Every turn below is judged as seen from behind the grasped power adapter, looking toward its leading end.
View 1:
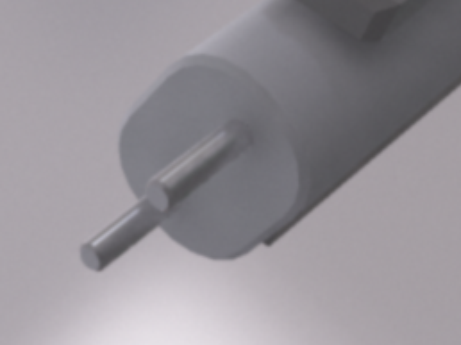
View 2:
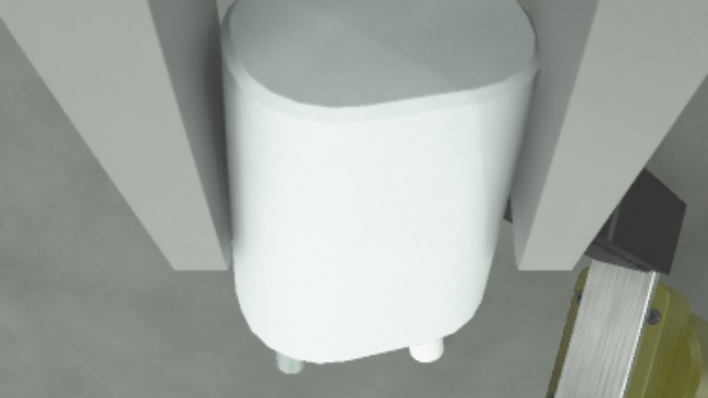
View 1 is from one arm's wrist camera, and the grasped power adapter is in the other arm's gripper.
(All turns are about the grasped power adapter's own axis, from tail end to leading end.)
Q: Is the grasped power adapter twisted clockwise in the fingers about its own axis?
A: No
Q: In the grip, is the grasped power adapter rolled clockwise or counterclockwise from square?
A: Counterclockwise
